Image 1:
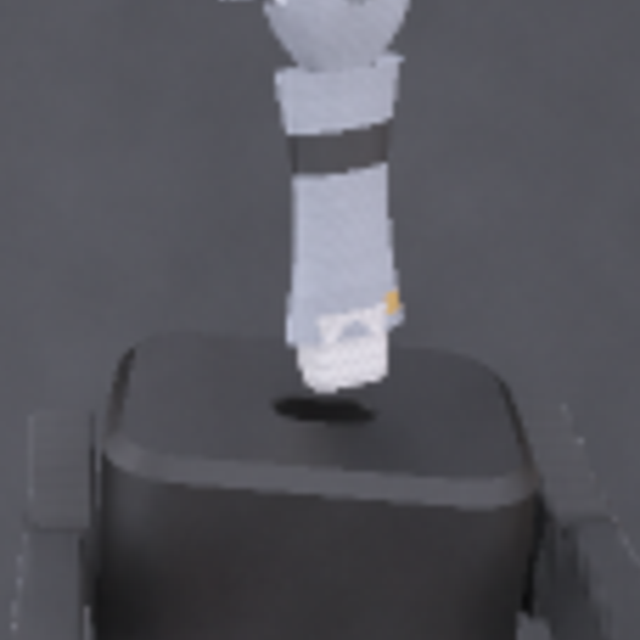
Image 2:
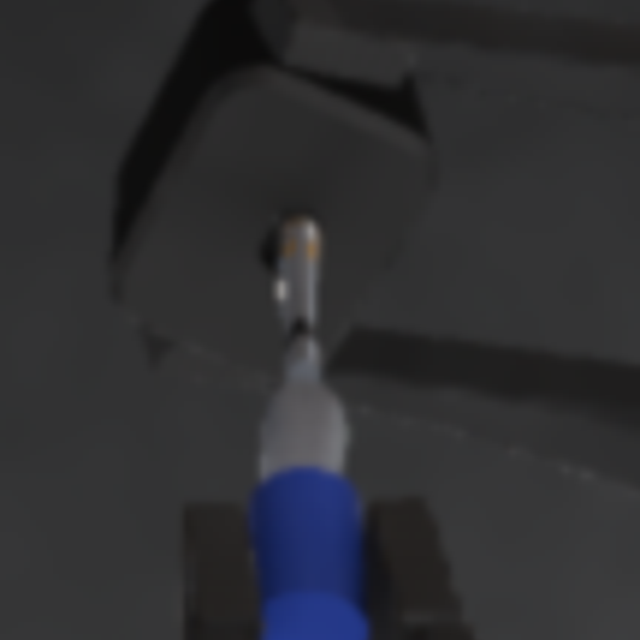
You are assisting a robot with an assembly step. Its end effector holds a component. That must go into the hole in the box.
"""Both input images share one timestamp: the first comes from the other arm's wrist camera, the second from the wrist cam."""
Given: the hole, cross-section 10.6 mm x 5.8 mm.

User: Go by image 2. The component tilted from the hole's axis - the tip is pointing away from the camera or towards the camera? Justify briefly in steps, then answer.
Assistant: If it were straight, the component would be seen about 29° from end-on
It's seen about 35° from end-on
Its rear end leans 35 - 29 = 6° away from the camera, so its tip points towards the camera
=> towards
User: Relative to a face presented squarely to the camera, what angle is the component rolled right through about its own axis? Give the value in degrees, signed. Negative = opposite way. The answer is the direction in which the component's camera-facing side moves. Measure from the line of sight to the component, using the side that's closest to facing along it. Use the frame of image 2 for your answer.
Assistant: 6
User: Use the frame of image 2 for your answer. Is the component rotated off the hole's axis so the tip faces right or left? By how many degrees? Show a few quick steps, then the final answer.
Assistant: Tip at (296, 245)
50 mm back along its center line: (303, 489)
If it were straight, that would be at (322, 455)
The difference has a component of 22.7 px left
At about 8.67 px/mm, that's 22.7 / 8.67 = 2.6 mm
Its rear end leans asin(2.6 / 50) = 3° that way, so its tip points right
=> right, 3°
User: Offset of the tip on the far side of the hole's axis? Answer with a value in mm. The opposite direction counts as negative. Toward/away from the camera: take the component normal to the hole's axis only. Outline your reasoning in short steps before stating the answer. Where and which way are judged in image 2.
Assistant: Image 2: tip at (296, 245), hole at (288, 242)
Image 1: tip at (345, 376), hole at (324, 408)
Let g be the gap along the axis, d the offset away from image 2's camera, and s the offset to the right in image 2
s ≈ 1.1 mm
In image 2 it looks 0.5 mm out along the axis: 0.48 g + 0.88 d = 0.5
In image 1 it looks 3.7 mm out along the axis: 0.9 g - 0.27 d - 0.33 s = 3.7
Solving: g = 4.0 mm, d = -1.6 mm
=> -1.6
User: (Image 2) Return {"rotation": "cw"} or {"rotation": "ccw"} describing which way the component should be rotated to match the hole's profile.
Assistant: {"rotation": "cw"}
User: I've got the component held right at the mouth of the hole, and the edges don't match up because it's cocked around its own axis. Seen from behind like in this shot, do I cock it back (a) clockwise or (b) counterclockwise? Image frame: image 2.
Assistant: a
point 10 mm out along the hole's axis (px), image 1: (331, 323)
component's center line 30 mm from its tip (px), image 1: (339, 105)
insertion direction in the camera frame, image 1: [-0.02, 0.94, 0.35]
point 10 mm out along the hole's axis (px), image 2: (292, 277)
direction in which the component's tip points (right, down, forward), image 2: [0.10, -0.64, 0.76]
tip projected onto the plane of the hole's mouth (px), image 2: (295, 231)
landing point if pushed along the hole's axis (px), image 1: (342, 410)
